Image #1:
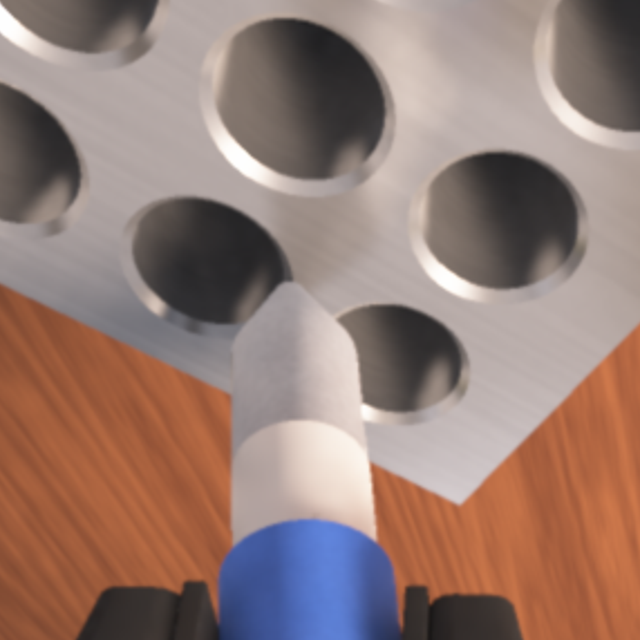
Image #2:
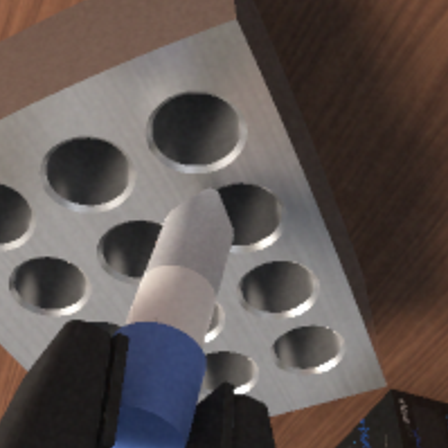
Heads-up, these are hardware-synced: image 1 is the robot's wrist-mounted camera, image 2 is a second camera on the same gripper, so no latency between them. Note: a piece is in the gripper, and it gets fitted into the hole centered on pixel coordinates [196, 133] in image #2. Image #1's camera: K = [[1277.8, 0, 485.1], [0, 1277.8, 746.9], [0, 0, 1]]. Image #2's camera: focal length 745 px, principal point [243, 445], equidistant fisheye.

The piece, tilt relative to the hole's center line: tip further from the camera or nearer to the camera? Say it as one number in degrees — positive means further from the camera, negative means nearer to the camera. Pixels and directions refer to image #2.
2
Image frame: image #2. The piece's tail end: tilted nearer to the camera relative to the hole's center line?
yes
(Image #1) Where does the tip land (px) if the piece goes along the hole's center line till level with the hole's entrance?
[291, 291]
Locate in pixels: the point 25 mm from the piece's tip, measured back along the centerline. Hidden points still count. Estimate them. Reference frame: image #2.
[178, 290]
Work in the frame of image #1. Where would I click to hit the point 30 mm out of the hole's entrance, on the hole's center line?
[355, 601]
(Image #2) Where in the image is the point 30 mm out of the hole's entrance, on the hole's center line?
[198, 254]
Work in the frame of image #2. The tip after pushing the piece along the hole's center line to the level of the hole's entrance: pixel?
[211, 193]
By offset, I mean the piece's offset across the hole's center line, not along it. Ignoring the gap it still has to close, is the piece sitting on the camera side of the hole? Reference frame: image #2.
No
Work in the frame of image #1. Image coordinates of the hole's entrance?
[390, 367]
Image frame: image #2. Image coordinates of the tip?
[211, 195]
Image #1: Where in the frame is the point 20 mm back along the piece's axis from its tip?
[298, 430]
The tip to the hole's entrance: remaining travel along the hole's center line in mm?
0.5 mm
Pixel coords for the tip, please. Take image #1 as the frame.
[290, 294]
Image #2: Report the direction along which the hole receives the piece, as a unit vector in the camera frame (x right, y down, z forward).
[-0.05, -0.84, 0.55]
